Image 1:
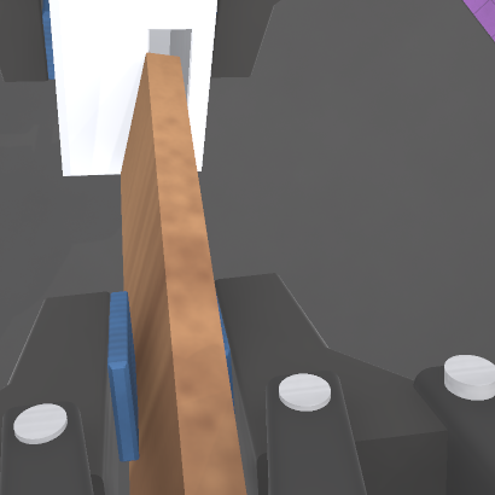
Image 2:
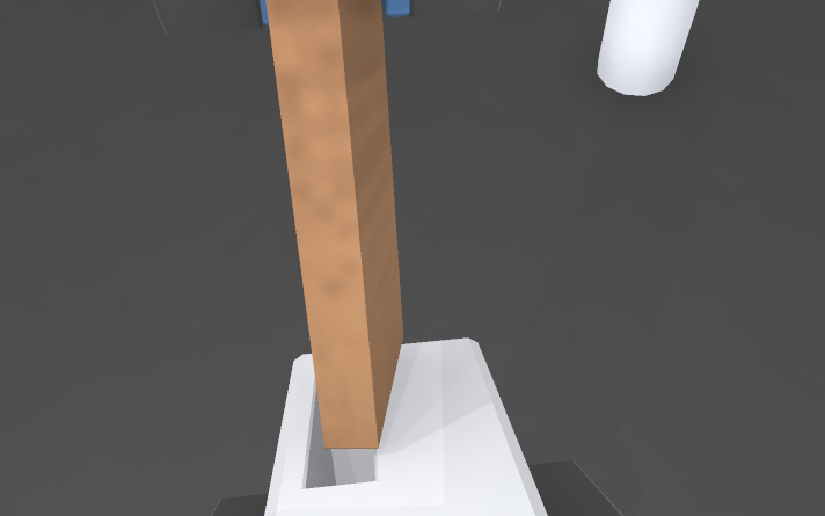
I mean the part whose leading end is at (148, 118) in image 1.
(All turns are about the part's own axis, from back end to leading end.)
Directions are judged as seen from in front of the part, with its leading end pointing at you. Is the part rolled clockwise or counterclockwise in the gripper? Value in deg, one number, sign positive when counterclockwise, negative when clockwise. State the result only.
14.5

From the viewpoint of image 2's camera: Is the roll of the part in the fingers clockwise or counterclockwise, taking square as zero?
Clockwise
